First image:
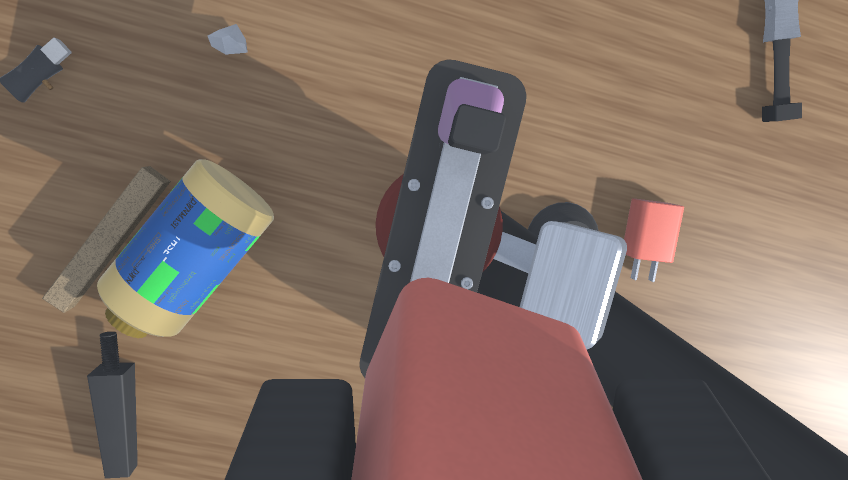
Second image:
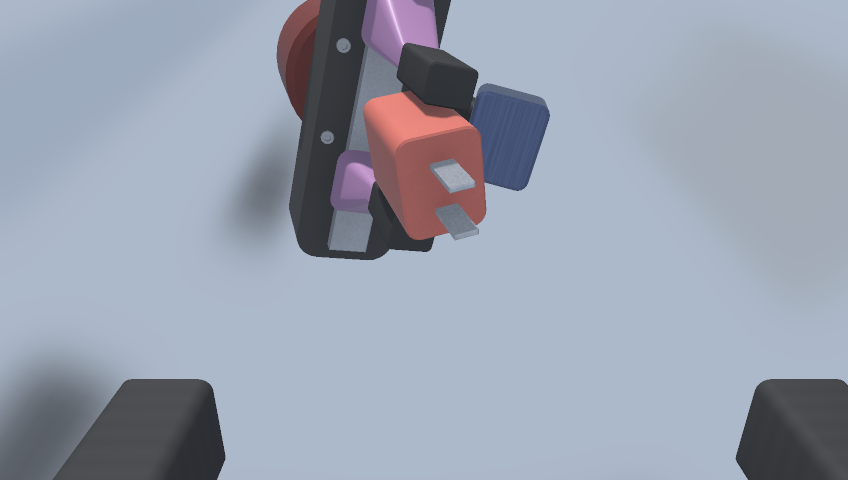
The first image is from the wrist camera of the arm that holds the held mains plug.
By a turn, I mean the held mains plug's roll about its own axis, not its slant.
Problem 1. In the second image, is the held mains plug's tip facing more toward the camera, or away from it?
Toward

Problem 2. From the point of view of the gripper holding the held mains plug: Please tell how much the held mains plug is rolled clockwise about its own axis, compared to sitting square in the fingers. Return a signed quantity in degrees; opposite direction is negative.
21.3

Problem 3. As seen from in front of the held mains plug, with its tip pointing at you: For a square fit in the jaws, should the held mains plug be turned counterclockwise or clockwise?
Clockwise

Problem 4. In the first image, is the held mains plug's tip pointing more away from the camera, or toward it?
Away

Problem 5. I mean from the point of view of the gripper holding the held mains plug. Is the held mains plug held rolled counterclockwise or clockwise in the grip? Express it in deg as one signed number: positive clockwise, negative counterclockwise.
21.3

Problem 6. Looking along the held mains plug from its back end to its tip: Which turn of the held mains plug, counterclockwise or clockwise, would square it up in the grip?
Counterclockwise
